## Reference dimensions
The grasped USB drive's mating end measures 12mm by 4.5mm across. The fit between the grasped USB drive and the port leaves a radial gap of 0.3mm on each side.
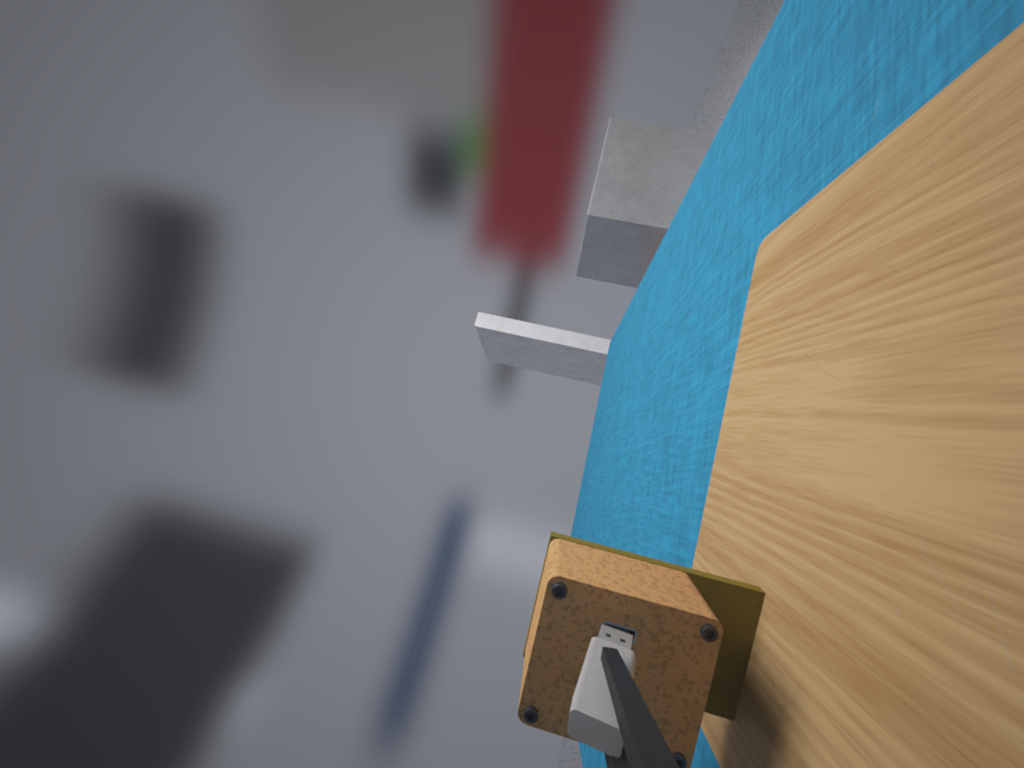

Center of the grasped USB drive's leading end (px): (616, 634)
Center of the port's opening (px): (618, 633)
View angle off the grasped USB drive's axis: 32°
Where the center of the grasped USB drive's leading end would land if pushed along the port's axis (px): (613, 621)
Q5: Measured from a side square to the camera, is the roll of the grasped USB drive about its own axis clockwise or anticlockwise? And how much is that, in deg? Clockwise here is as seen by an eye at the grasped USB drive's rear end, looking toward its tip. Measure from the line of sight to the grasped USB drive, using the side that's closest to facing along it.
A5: Anticlockwise, 3°
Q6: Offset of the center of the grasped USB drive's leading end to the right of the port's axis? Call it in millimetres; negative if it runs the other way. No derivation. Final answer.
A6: -1.0
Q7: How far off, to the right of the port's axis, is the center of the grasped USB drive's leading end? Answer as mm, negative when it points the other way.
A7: -1.0
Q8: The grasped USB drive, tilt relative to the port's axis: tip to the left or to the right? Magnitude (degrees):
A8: Right, 15°
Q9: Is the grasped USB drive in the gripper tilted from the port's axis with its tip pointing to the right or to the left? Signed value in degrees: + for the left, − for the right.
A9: -15
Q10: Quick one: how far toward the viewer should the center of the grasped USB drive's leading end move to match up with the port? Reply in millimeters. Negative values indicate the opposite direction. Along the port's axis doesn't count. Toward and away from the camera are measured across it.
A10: -5.0
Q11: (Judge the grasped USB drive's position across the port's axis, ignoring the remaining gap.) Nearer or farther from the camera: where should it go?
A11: farther
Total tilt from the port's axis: 15°
